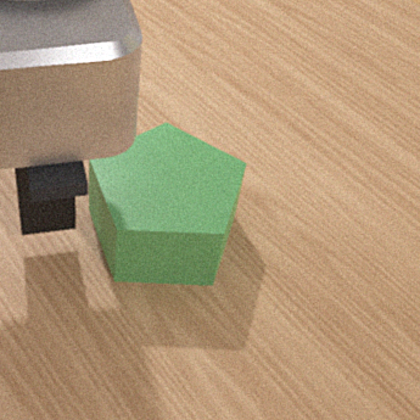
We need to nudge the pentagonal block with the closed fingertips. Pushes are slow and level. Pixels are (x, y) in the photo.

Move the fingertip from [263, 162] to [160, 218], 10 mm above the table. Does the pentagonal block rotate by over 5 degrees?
No.
